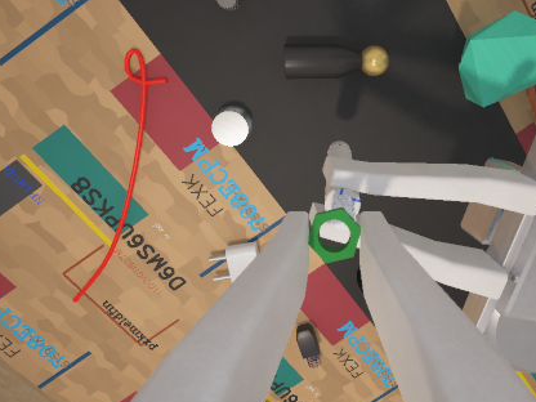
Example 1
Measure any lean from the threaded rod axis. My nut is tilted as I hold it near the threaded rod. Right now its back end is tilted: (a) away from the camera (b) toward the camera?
b
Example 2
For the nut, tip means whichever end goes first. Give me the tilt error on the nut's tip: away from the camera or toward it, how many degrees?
Away from the camera, 16°
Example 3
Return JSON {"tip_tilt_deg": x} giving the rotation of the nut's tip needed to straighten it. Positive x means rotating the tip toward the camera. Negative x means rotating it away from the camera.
{"tip_tilt_deg": 16}
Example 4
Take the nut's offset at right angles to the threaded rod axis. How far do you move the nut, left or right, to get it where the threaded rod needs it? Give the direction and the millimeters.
3.2 mm right
